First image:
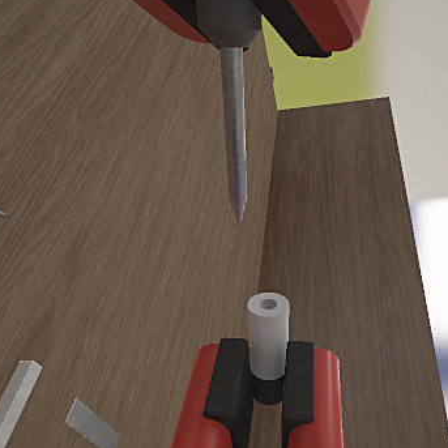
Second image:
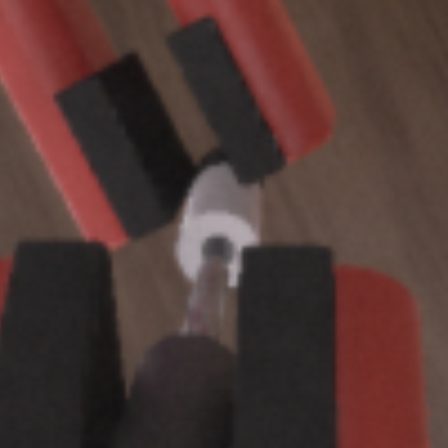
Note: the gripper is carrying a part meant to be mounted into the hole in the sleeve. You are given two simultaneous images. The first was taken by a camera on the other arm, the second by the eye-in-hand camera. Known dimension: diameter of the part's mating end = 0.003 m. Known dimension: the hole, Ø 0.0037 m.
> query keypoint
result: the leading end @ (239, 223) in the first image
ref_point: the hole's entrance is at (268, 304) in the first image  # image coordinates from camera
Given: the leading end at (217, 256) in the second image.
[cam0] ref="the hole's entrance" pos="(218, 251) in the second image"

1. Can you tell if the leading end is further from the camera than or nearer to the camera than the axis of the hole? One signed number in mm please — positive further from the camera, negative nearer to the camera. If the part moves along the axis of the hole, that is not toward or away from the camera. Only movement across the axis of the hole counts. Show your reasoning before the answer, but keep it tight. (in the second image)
The second image: leading end at (217, 256), hole at (218, 251)
The first image: leading end at (239, 223), hole at (268, 304)
Let g be the gap along the axis, d the offset away from the second image's camera, and s the offset to the right in the second image
s ≈ 0.0 mm
In the second image it looks 0.5 mm out along the axis: 0.34 g + 0.94 d = 0.5
In the first image it looks 13.7 mm out along the axis: 0.81 g + 0.44 d + 0.39 s = 13.7
Solving: g = 20.7 mm, d = -7.0 mm
=> -7.0
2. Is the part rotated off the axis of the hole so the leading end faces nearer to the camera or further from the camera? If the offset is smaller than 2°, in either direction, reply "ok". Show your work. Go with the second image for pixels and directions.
If it were straight, the part would be seen about 20° from end-on
It's seen about 20° from end-on
Its back end leans 20 - 20 = 0°
=> ok
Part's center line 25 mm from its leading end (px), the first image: (231, 45)
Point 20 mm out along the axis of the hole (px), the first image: (266, 214)
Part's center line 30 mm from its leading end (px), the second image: (185, 404)
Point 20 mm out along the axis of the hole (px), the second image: (206, 324)
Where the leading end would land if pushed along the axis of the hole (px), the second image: (227, 189)
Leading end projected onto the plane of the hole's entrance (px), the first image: (245, 319)
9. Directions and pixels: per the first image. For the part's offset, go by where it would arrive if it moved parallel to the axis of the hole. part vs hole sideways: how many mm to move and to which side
4.9 mm, right
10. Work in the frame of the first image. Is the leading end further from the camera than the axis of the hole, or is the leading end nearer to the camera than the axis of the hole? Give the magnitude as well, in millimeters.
Nearer, 5.0 mm
